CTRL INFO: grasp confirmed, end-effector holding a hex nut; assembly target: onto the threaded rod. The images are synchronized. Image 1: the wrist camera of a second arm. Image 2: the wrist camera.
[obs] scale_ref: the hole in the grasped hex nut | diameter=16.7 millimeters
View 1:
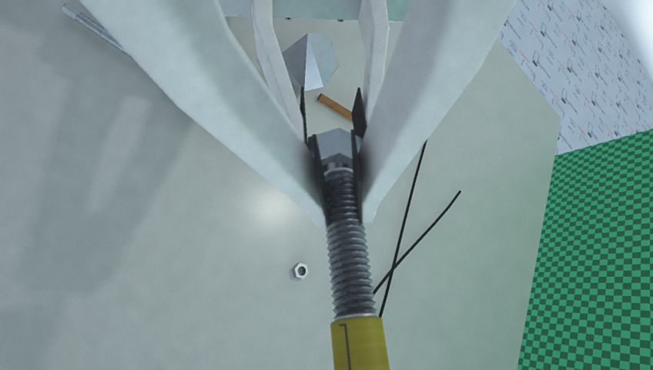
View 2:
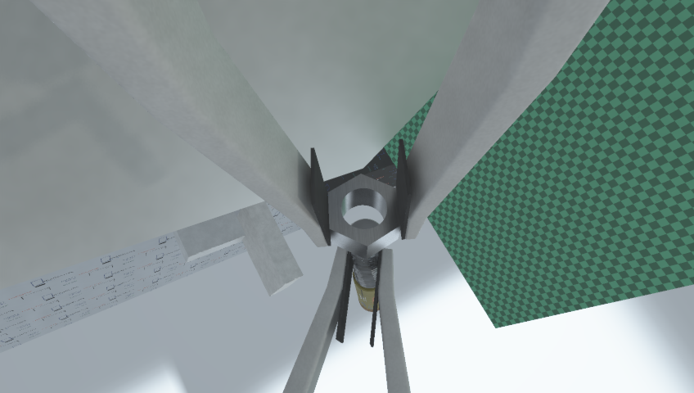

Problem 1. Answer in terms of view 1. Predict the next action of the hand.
Tilt the hex nut's back end 4° left and 3° towards the camera, pivoting on its leading end. Move the hex nut 1 mm right and 3 mm towards the camera. Then push it straight on.
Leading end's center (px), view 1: (335, 173)
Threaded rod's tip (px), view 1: (338, 176)
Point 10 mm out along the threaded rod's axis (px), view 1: (336, 156)
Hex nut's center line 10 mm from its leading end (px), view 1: (335, 154)
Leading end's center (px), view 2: (363, 223)
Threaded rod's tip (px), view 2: (365, 235)
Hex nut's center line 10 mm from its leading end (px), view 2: (363, 212)
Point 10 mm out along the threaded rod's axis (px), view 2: (364, 226)
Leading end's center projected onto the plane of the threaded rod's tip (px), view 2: (363, 227)
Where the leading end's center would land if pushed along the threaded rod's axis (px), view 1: (336, 180)
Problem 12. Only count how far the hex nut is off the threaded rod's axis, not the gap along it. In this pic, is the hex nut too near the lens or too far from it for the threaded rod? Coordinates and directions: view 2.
Too far
